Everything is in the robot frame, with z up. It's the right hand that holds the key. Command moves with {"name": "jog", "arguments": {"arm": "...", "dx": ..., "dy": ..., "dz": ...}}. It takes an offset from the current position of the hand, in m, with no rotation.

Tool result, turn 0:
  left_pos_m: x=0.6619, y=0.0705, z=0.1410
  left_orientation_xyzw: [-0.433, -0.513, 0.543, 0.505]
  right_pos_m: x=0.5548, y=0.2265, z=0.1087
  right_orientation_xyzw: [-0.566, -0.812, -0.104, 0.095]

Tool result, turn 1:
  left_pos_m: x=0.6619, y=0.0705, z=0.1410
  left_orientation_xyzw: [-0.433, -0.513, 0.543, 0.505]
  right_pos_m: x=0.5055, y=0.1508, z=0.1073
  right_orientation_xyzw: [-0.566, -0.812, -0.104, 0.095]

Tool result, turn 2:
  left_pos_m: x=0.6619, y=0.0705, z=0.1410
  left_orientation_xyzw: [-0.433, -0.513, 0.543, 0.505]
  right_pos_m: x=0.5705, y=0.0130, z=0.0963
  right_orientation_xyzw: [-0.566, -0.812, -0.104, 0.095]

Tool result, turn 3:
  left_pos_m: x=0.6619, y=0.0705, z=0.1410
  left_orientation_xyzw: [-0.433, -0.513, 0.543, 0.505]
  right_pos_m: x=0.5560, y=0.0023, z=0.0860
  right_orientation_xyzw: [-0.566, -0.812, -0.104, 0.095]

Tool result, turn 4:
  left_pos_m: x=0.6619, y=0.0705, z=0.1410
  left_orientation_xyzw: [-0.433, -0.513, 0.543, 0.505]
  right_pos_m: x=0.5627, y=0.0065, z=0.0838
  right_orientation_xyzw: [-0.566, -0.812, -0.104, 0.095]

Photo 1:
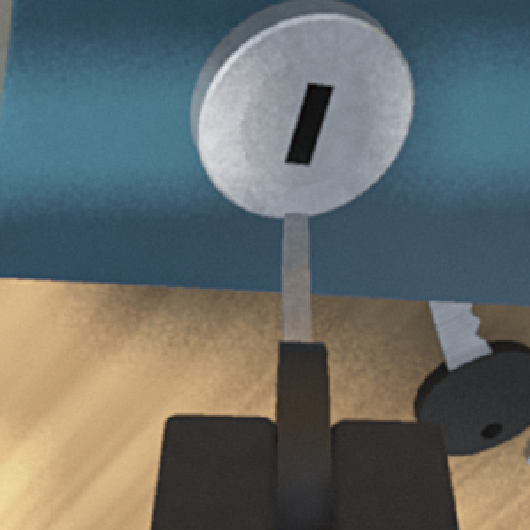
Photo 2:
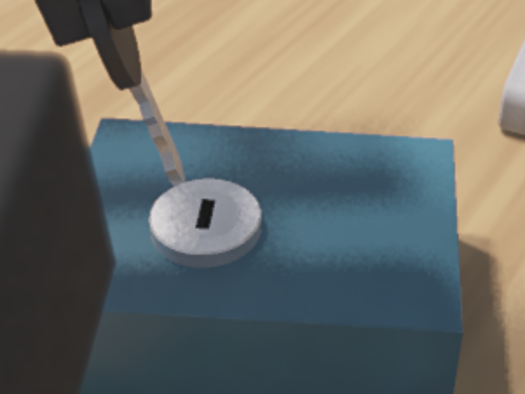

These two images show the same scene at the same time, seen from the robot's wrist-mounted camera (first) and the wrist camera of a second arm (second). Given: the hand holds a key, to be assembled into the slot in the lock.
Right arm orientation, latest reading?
[-0.566, -0.812, -0.104, 0.095]
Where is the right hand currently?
x=0.5627, y=0.0065, z=0.0838
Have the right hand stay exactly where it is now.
{"name": "jog", "arguments": {"arm": "right", "dx": 0.0000, "dy": 0.0000, "dz": 0.0000}}
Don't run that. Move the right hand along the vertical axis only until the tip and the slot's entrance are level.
{"name": "jog", "arguments": {"arm": "right", "dx": 0.0000, "dy": 0.0000, "dz": -0.0128}}
